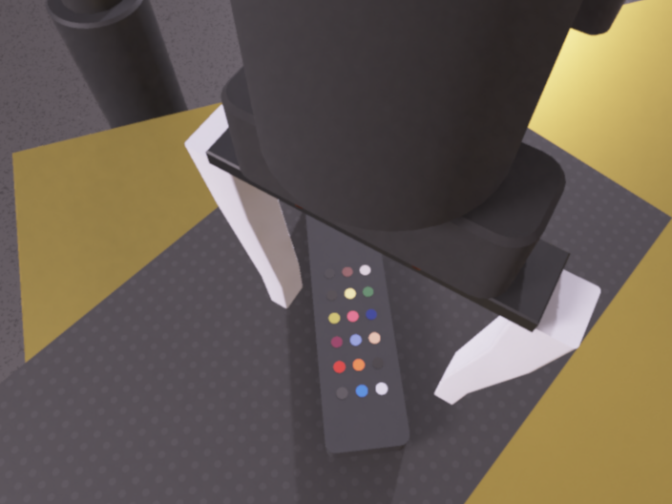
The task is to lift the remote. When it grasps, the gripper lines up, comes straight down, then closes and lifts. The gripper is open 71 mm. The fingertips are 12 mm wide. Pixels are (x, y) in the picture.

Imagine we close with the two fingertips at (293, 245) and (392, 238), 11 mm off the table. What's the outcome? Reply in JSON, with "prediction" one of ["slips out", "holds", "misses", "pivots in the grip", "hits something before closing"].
{"prediction": "holds"}
